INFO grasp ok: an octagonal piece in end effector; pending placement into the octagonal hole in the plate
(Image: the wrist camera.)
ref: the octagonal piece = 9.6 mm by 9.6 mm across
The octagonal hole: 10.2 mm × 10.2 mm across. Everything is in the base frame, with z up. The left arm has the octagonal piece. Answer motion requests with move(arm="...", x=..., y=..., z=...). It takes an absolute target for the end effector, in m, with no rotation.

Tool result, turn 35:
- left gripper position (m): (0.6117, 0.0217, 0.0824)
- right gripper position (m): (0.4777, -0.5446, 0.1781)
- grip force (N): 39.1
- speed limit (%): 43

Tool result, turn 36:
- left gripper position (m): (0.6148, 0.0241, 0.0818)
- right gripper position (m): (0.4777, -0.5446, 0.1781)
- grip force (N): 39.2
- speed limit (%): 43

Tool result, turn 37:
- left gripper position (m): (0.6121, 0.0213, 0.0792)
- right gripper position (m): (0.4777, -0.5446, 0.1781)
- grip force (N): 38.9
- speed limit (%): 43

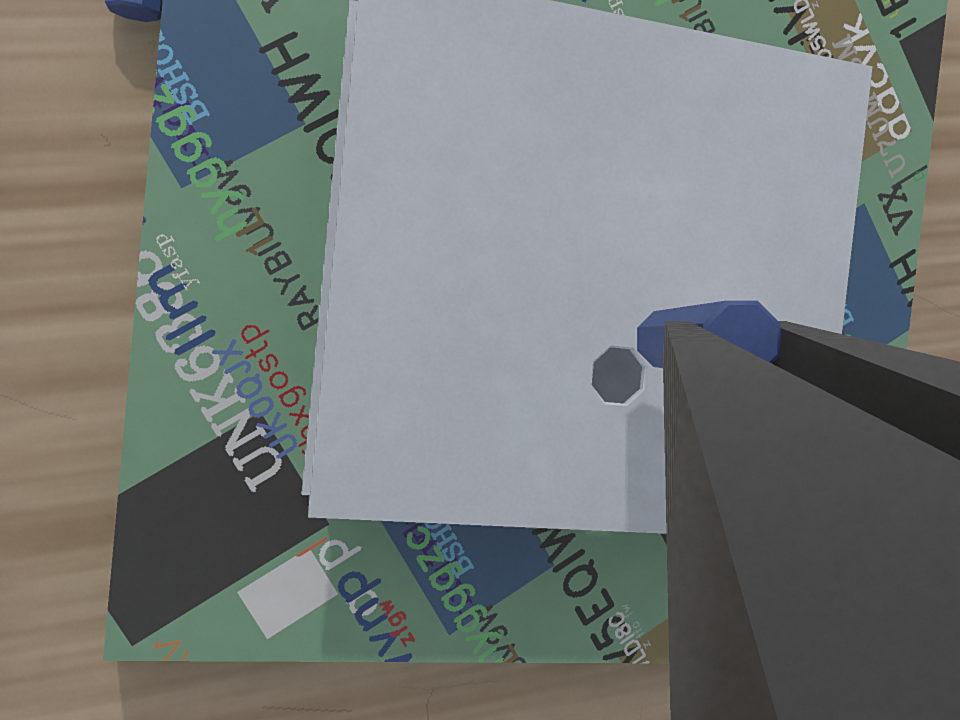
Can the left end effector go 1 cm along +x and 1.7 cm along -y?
move(arm="left", x=0.6221, y=0.0043, z=0.0792)
